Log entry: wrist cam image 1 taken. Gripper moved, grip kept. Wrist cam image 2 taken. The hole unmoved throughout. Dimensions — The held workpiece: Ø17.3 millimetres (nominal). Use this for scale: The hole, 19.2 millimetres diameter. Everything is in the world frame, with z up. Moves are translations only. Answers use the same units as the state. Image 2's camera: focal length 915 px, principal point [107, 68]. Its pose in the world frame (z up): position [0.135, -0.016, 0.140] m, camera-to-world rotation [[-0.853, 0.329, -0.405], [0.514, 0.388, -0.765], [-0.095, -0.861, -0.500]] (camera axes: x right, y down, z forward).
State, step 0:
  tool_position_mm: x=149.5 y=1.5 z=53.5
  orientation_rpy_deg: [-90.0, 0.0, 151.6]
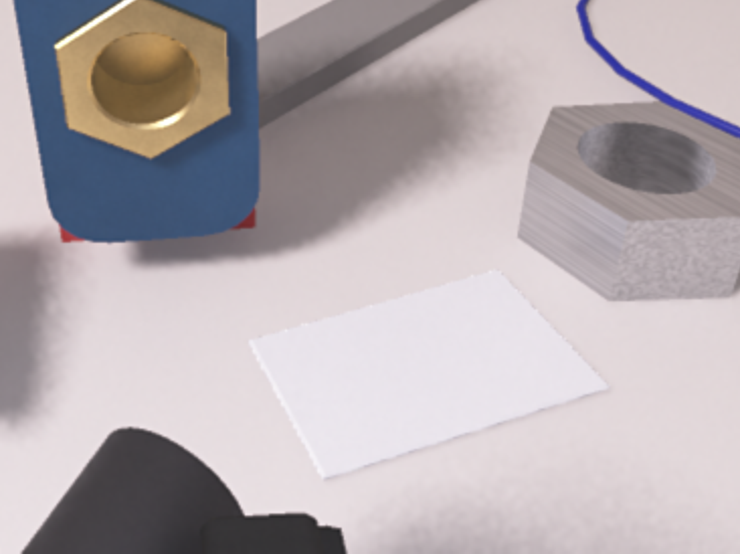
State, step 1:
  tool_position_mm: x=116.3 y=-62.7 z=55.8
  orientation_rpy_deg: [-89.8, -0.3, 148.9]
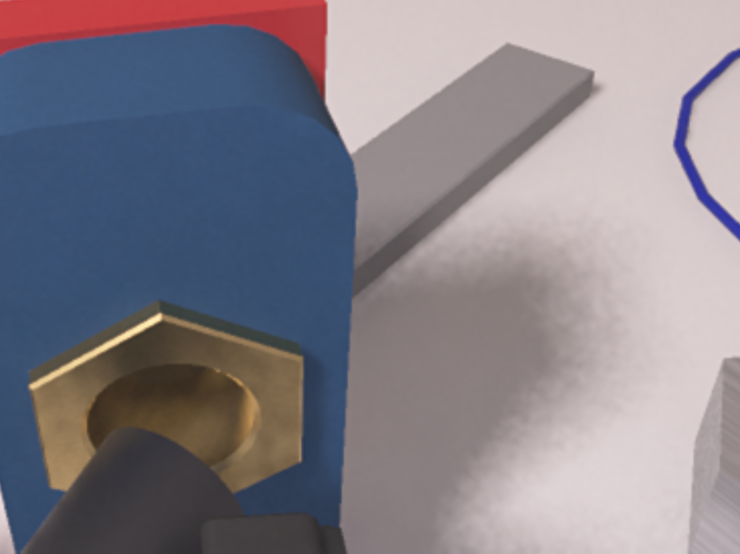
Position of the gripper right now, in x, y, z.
x=116.3 y=-62.7 z=55.8
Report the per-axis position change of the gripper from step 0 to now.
x=-33.2 y=-64.2 z=2.3
